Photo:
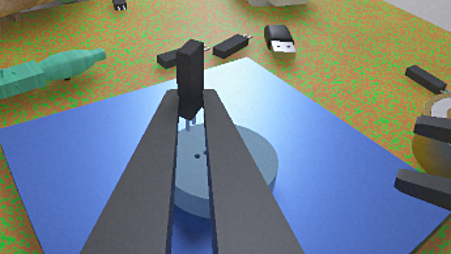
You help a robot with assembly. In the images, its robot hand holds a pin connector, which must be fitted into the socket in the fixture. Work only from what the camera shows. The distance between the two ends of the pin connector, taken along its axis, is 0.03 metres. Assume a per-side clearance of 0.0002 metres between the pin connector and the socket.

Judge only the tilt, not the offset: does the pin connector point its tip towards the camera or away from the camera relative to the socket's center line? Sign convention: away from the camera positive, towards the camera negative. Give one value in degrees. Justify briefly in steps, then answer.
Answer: If it were straight, the pin connector would be seen about 53° from end-on
It's seen about 48° from end-on
Its top leans 53 - 48 = 5° towards the camera, so its tip points away from the camera
Answer: +5
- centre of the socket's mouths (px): (201, 154)
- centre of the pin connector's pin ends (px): (190, 126)
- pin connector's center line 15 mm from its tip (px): (190, 88)
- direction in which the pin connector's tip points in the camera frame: [0.02, 0.86, 0.51]
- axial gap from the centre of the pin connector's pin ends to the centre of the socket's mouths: 11.7 mm
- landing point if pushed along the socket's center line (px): (189, 154)
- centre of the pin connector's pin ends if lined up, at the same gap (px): (203, 126)
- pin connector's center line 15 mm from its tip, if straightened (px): (192, 86)
